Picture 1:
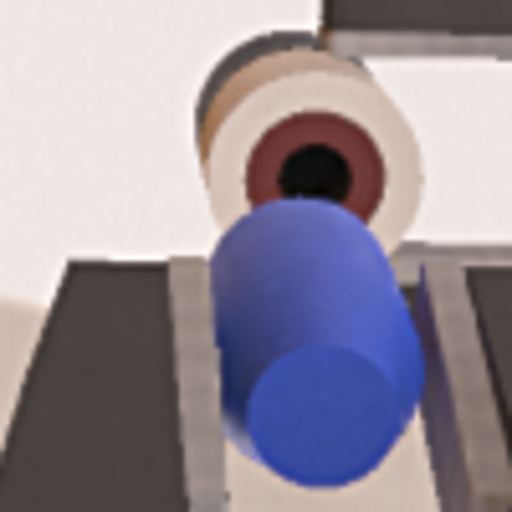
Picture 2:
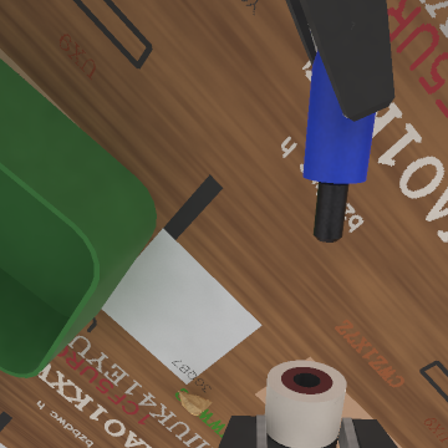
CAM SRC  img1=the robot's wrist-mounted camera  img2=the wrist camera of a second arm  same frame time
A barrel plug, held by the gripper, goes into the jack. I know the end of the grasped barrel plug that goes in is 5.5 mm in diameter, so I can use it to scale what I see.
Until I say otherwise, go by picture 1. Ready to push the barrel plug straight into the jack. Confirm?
Not yet. Swing the barrel plug's back end 2 deg to the right, pivoting on its leading end. Shift the barrel plug 4.5 mm to the right and 1.6 mm toward the bottom of the picture. Then push it straight in.
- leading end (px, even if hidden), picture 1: [288, 246]
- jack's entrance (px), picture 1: [315, 179]
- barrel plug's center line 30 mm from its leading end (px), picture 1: [317, 388]
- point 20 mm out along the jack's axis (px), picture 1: [343, 240]
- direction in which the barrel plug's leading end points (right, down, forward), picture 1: [0.06, -0.20, 0.98]
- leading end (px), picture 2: [327, 239]
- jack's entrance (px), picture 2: [306, 380]
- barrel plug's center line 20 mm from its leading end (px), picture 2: [340, 121]
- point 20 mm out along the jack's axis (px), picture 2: [317, 291]
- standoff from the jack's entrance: 28.6 mm
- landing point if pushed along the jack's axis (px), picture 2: [311, 369]
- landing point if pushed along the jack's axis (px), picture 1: [256, 159]
